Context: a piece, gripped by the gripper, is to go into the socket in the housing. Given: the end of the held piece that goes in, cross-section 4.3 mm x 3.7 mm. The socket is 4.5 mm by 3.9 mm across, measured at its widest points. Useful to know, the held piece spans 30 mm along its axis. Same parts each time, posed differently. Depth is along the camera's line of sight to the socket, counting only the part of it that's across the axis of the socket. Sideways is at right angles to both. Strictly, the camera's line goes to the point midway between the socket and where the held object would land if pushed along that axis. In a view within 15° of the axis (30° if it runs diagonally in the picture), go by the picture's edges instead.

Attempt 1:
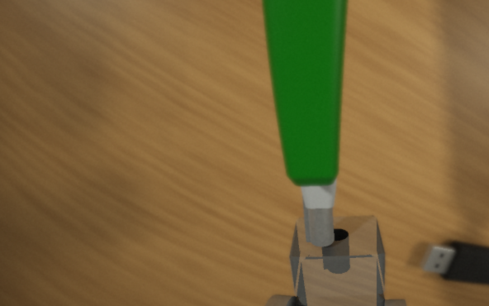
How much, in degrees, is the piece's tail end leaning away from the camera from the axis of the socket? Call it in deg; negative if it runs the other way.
0
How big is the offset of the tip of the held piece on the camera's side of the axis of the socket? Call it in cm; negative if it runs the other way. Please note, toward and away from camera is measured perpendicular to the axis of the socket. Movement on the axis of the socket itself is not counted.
0.3
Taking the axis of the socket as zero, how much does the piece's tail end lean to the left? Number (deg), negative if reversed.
-1
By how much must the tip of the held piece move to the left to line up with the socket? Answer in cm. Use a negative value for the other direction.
-0.2
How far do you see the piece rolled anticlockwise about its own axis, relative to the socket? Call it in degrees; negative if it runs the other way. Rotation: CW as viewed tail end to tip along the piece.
1
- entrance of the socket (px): (336, 234)
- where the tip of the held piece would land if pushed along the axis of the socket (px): (322, 245)
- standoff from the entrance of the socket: 0.1 cm

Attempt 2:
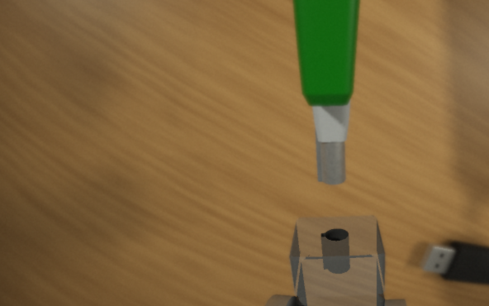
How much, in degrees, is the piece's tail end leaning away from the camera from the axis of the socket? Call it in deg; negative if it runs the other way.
0
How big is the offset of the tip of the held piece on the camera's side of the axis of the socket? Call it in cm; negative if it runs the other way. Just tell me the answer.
0.0
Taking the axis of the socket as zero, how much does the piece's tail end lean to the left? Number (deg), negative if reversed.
0
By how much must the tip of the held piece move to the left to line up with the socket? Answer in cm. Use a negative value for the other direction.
0.0
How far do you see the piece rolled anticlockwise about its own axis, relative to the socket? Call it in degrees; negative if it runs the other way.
0
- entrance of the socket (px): (336, 234)
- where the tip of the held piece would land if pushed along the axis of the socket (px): (336, 234)
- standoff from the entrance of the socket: 1.0 cm

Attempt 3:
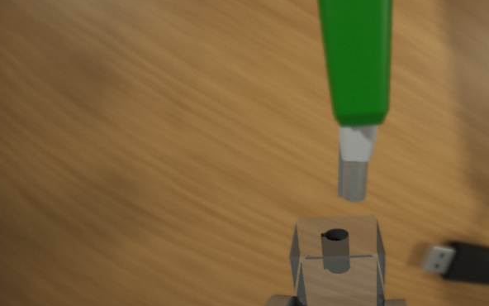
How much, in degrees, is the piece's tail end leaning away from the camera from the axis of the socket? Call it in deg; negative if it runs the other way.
-5
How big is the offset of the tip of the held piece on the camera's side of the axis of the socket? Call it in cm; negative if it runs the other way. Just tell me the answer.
0.1
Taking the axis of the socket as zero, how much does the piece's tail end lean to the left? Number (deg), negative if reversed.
-4
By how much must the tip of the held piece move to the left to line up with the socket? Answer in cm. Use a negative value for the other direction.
0.3
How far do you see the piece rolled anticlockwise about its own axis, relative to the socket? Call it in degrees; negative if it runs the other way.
0
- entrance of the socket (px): (336, 234)
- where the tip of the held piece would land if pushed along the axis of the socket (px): (355, 238)
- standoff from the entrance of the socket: 0.8 cm

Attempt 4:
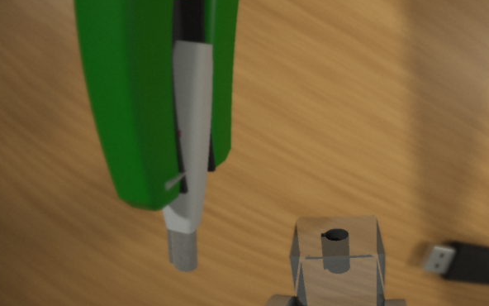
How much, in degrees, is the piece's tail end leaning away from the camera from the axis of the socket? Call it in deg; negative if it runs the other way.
1
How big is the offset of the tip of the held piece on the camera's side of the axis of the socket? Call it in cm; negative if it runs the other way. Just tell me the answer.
0.4
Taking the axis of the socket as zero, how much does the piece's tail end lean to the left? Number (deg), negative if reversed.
-11
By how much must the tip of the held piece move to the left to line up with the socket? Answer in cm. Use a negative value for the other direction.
-2.4
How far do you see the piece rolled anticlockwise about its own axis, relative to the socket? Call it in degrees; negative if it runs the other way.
1
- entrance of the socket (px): (336, 234)
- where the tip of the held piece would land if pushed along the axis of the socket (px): (186, 268)
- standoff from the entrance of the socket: 0.1 cm
